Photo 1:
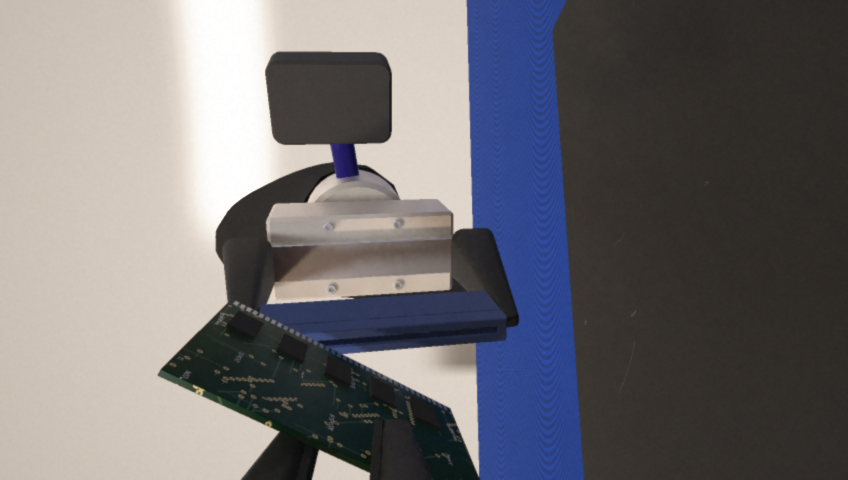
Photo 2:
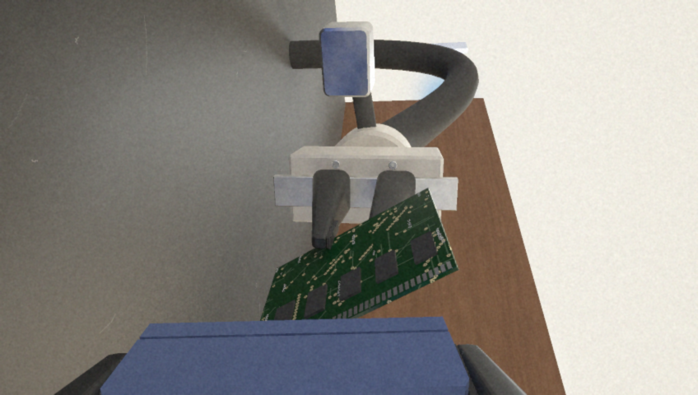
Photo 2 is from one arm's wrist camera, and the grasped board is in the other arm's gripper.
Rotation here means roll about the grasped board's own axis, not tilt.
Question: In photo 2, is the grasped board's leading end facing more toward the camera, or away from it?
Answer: Toward

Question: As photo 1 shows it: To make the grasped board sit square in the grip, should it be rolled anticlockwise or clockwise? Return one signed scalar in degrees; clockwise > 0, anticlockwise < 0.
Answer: -30.0

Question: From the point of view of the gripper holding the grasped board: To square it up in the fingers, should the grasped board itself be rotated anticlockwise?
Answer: Yes

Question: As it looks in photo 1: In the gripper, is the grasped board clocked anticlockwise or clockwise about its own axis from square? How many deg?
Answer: Clockwise, 30.0 degrees
